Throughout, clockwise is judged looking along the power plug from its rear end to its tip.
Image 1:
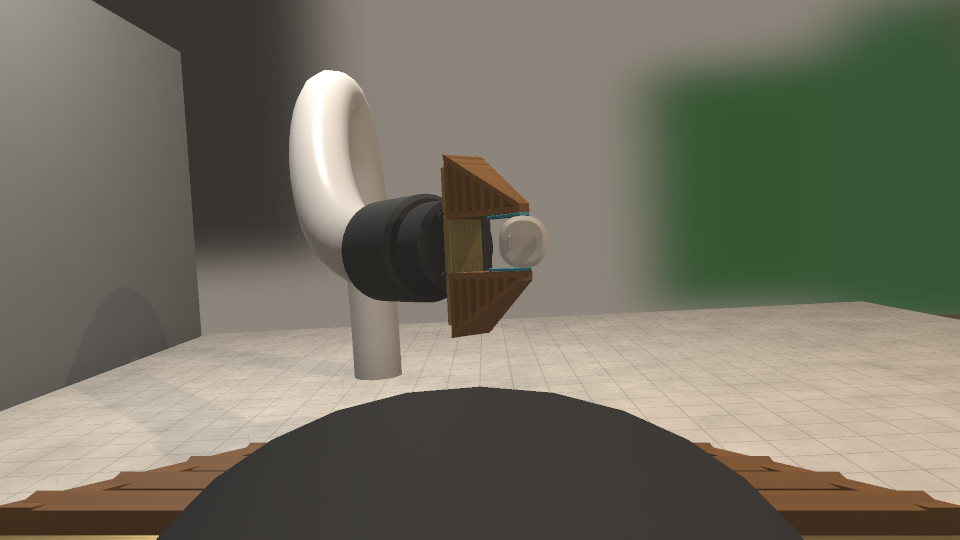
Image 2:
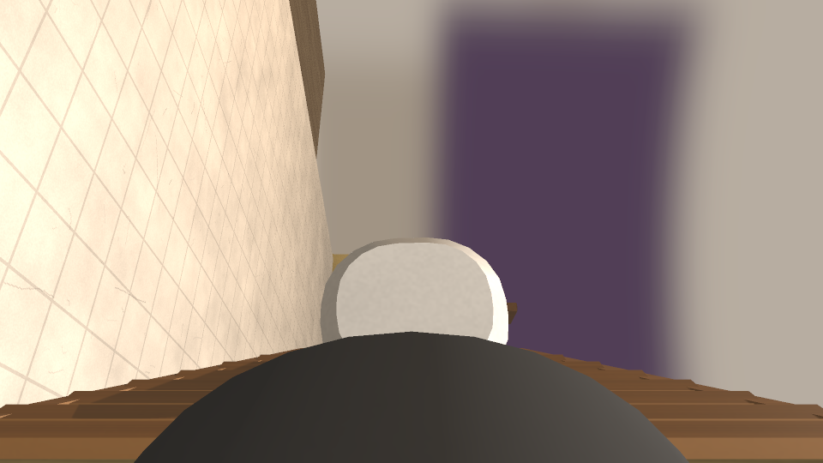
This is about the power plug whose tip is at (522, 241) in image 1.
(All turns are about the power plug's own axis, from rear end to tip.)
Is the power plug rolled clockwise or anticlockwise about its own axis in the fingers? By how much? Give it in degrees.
2° anticlockwise

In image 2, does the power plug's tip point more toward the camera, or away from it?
away

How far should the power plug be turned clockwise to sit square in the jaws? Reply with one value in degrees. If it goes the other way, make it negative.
2
